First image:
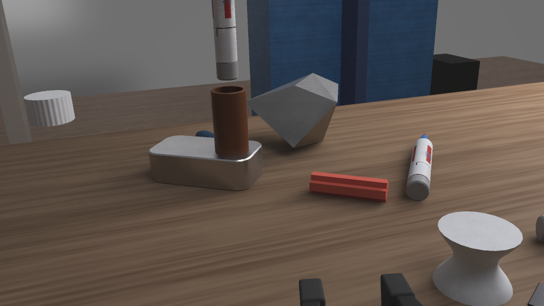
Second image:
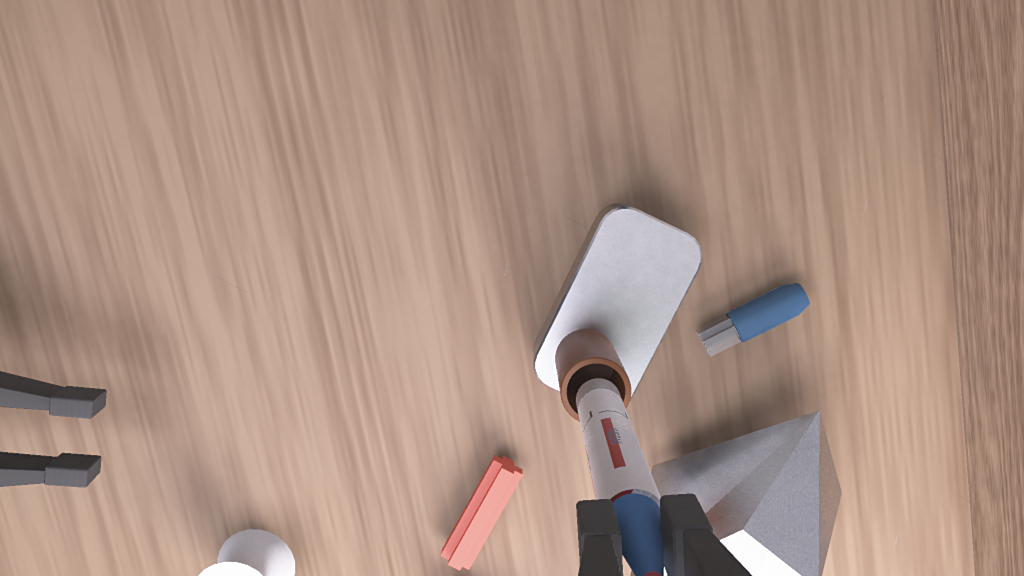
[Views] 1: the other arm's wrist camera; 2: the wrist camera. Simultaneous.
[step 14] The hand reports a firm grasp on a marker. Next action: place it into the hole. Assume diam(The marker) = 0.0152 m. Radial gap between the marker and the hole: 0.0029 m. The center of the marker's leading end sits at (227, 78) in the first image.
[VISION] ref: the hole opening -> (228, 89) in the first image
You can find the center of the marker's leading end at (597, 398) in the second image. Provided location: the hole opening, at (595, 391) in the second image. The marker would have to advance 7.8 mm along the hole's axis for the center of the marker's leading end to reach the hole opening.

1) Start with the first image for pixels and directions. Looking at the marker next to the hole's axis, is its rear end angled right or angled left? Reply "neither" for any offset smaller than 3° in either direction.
neither
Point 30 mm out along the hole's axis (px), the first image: (225, 46)
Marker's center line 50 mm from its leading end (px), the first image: (223, 4)
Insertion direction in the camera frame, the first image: [0.03, 0.94, 0.35]
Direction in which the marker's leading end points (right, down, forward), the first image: [0.03, 0.93, 0.36]
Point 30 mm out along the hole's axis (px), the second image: (604, 420)
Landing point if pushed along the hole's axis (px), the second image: (595, 392)
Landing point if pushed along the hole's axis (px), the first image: (228, 89)
